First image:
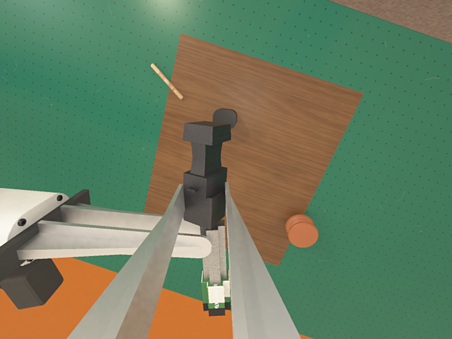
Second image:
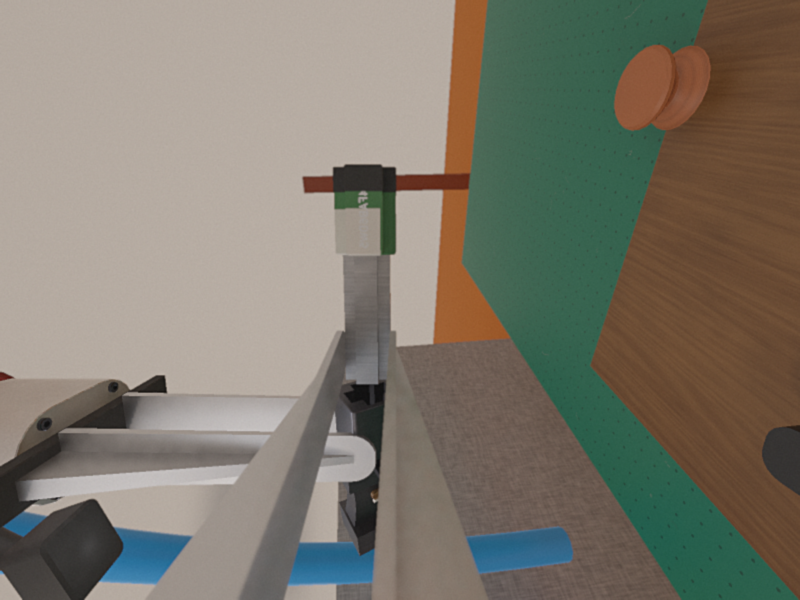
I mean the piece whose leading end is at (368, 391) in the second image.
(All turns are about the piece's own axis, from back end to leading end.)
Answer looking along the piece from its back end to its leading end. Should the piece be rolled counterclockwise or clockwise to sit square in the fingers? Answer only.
Counterclockwise

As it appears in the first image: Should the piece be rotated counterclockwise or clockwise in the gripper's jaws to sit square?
Counterclockwise

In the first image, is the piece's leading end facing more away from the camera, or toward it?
Away

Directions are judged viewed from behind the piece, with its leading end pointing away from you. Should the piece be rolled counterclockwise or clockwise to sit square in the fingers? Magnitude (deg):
Counterclockwise, 29°
